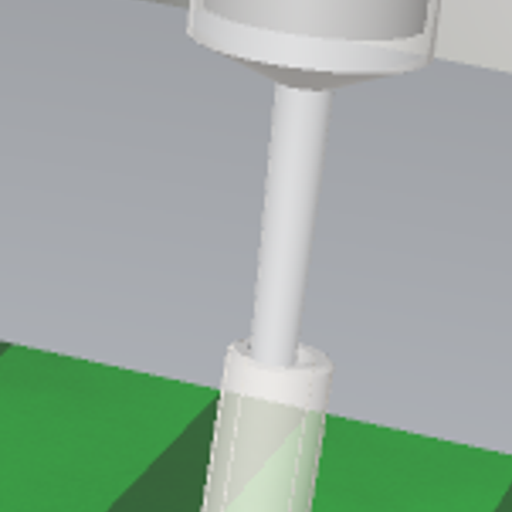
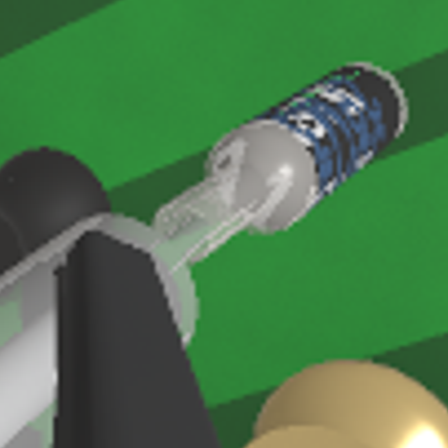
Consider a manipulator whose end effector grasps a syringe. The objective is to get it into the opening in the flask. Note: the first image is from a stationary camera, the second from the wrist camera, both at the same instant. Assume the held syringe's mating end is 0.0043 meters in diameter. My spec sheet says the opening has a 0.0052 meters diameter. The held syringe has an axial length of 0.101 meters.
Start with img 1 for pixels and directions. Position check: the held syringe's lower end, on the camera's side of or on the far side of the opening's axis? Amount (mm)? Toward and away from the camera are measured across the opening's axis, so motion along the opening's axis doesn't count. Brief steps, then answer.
Img 1: leading end at (272, 359), opening at (281, 352)
Img 2: leading end at (197, 228), opening at (179, 234)
Let g be the gap along the axis, d the offset away from img 1's camera, and s the offset to the right in img 1
s ≈ -0.6 mm
In img 1 it looks -0.6 mm out along the axis: 0.96 g + 0.28 d = -0.6
In img 2 it looks -2.3 mm out along the axis: 0.47 g + 0.88 d - 0.03 s = -2.3
Solving: g = 0.2 mm, d = -2.7 mm
Answer: 2.7 mm to the camera's side

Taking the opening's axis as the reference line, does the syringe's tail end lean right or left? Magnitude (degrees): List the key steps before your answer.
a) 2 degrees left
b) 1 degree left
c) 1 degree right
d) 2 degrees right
Leading end at (272, 359)
20 mm back along its center line: (303, 101)
If it were straight, that would be at (313, 102)
The difference has a component of 10.6 px left
At about 13.52 px/mm, that's 10.6 / 13.52 = 0.8 mm
Its tail end leans asin(0.8 / 20) = 2° that way, so its leading end points right
Answer: a

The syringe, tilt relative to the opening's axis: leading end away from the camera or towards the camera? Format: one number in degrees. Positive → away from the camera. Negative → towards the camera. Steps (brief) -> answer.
If it were straight, the syringe would be seen about 74° from end-on
It's seen about 74° from end-on
Its tail end leans 74 - 74 = 0°
Answer: 0

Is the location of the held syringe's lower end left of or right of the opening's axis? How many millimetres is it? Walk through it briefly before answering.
Leading end at (272, 359), opening at (281, 352)
Gap along the axis ≈ 0.2 mm
Pushed straight in, it lands at (272, 361)
Its miss has a component of 7.7 px left
Scale that way ≈ 13.27 px/mm
Offset = 7.7 / 13.27 = 0.6 mm
Answer: 0.6 mm left
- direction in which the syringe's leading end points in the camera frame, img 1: [-0.10, 0.97, 0.20]
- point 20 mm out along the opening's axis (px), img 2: (112, 281)
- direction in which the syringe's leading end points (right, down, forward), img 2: [0.44, -0.17, 0.88]
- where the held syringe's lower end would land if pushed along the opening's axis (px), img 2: (198, 227)

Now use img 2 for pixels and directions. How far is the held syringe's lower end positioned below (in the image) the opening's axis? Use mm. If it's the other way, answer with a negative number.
-1.2

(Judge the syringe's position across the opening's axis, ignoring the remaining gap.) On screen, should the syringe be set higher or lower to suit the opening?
lower

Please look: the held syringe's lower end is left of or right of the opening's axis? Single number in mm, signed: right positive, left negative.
2.6

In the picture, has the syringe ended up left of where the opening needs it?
No
